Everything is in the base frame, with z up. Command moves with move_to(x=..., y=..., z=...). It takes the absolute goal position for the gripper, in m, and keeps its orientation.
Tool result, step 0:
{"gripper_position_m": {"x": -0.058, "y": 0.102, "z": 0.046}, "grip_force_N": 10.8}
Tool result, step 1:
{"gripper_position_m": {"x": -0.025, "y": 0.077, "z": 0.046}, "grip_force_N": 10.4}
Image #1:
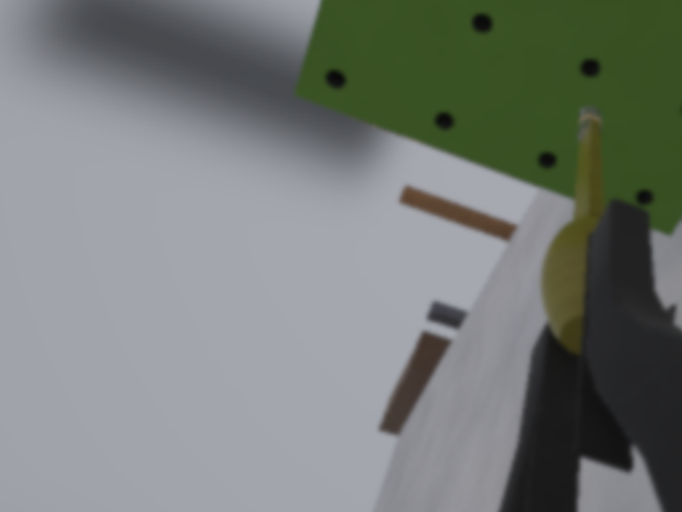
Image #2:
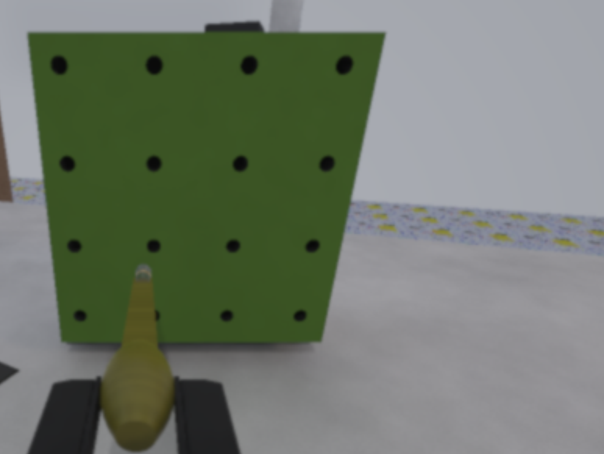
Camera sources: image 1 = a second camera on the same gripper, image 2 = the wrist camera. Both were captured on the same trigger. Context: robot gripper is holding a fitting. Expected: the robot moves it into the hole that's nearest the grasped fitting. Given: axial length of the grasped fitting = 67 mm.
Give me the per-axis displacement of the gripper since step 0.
{"x": 0.033, "y": -0.025, "z": 0.000}
